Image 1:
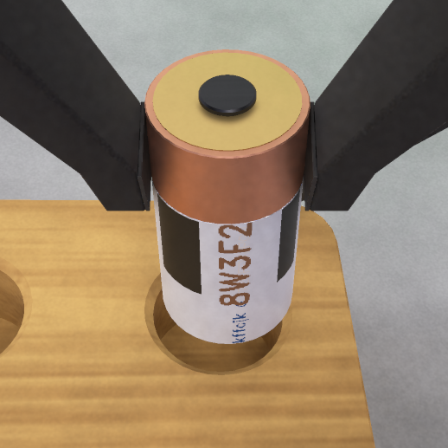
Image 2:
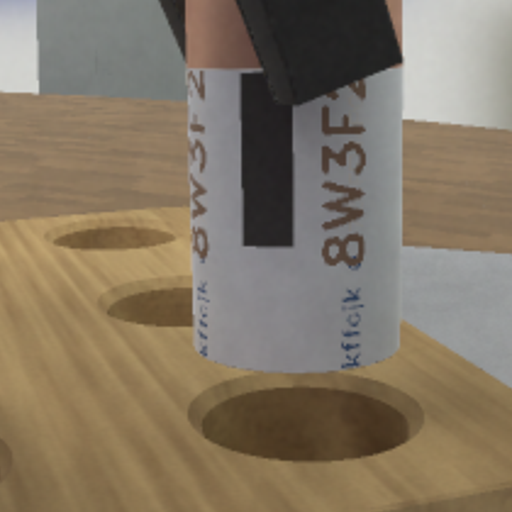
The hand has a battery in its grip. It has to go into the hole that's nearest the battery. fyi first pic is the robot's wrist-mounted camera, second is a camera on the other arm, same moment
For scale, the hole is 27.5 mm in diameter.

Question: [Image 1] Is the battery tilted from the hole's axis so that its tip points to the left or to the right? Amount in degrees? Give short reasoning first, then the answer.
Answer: Tip at (227, 288)
50 mm back along its center line: (227, 98)
If it were straight, that would be at (247, 98)
The difference has a component of 20.1 px to the left
At about 6.38 px/mm, that's 20.1 / 6.38 = 3.2 mm
Its tail end leans asin(3.2 / 50) = 4° that way, so its tip points to the right
=> right, 4 degrees
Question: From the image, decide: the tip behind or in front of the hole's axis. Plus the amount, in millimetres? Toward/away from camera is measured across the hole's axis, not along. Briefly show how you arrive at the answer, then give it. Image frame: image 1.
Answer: Image 1: tip at (227, 288), hole at (218, 309)
Image 2: tip at (297, 345), hole at (306, 411)
Let g be the gap along the axis, d the offset away from image 1's camera, and s the offset to the right in image 1
s ≈ 1.4 mm
In image 1 it looks 4.1 mm out along the axis: 0.57 g + 0.82 d - 0.01 s = 4.1
In image 2 it looks 8.3 mm out along the axis: 0.92 g + 0.1 d - 0.37 s = 8.3
Solving: g = 9.8 mm, d = -1.8 mm
=> in front, 1.8 mm
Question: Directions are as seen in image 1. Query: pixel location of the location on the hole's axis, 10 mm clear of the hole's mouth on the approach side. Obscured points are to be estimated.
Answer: (221, 280)
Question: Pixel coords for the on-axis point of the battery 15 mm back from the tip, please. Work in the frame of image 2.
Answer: (296, 228)
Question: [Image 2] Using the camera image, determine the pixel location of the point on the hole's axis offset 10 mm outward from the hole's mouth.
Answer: (307, 339)
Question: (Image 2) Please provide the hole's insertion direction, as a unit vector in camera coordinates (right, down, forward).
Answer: [0.00, 0.94, 0.34]
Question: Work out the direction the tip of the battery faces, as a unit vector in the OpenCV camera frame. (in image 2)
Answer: [0.02, 0.96, 0.29]
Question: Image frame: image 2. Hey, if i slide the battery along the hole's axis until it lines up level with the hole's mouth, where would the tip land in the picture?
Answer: (295, 416)
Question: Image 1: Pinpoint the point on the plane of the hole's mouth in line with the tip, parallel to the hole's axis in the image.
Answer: (224, 316)
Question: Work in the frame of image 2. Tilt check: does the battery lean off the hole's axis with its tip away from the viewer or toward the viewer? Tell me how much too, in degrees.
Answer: toward, 3 degrees
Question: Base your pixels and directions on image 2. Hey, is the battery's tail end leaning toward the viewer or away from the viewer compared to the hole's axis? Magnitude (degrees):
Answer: away, 3 degrees
